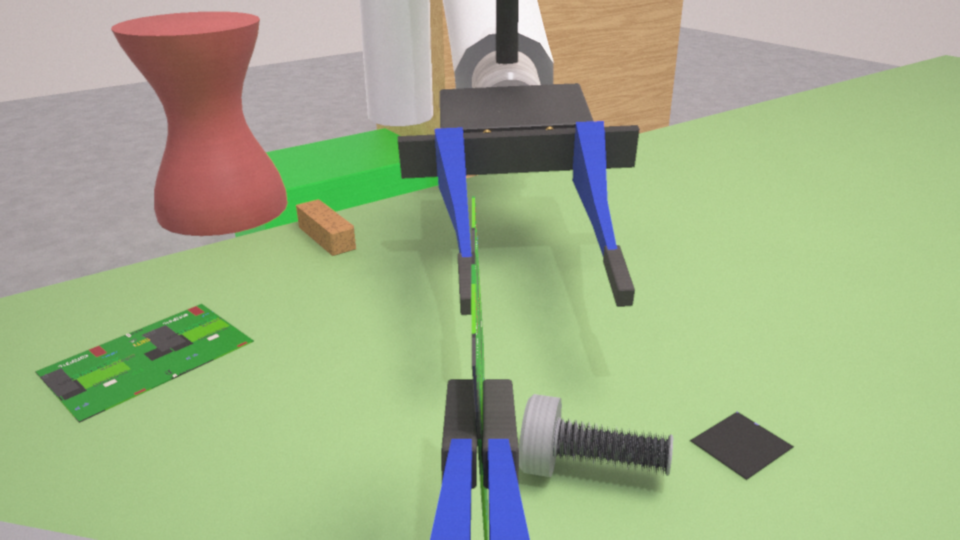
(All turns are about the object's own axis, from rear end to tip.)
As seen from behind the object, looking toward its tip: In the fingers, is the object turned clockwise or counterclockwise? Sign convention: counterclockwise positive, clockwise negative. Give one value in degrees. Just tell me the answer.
3.0
